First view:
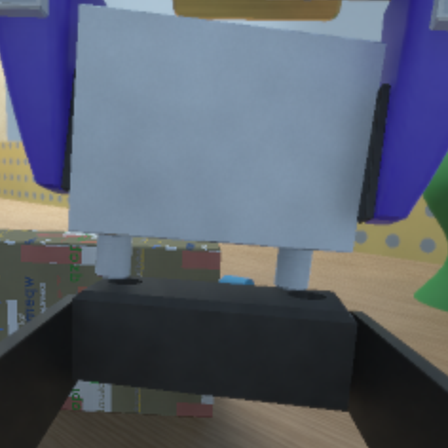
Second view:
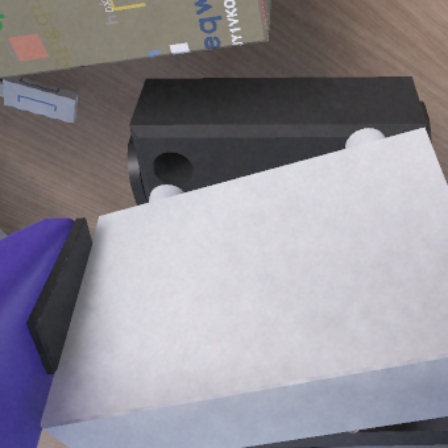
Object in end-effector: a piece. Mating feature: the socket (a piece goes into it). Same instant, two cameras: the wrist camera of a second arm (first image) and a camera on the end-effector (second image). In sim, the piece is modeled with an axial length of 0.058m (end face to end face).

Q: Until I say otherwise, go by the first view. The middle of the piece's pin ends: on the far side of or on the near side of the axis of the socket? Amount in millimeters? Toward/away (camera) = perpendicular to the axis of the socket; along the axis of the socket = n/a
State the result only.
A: 0.5 mm to the far side
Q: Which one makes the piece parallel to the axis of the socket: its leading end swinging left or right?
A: Right
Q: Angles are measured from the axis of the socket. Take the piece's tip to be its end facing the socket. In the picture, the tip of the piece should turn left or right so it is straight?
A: right
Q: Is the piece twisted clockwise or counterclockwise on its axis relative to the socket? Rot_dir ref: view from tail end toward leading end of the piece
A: Counterclockwise
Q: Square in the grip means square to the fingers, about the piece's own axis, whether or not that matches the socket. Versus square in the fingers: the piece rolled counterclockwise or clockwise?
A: Counterclockwise
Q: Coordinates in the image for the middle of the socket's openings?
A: [212, 288]
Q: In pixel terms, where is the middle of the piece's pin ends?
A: [203, 281]
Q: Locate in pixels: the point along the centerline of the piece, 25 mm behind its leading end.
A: [213, 179]
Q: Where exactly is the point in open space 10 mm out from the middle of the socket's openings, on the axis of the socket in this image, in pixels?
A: [215, 248]
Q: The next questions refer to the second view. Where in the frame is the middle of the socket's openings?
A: [274, 169]
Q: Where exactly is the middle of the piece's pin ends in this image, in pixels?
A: [262, 171]
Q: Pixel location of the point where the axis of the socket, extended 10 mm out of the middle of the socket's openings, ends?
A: [273, 198]
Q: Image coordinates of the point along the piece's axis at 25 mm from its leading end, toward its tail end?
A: [265, 255]
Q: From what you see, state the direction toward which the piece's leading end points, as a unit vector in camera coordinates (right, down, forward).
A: [-0.01, -0.73, 0.69]
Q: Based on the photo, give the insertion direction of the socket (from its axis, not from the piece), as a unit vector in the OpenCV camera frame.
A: [0.04, -0.73, 0.68]
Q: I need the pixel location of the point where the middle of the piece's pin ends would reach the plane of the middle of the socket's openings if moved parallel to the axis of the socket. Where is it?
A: [263, 168]
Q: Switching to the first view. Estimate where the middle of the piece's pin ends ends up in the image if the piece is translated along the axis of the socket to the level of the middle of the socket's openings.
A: [202, 287]
